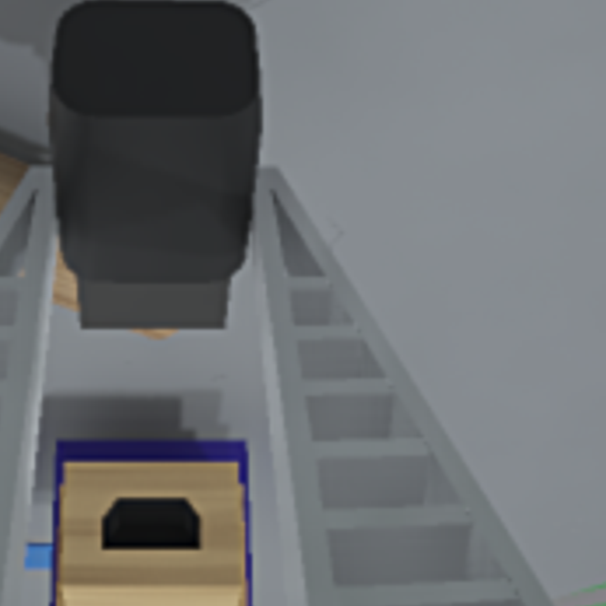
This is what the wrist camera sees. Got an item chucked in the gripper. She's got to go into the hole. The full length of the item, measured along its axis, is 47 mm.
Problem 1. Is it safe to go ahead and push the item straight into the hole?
Yes. It's lined up and straight, so slide it straight in.
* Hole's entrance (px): (151, 523)
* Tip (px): (152, 294)
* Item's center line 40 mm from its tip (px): (155, 99)
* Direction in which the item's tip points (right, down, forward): [-0.01, 0.64, 0.77]
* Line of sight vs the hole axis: 19 degrees
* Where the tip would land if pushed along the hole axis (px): (151, 523)
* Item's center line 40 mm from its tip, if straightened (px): (153, 99)
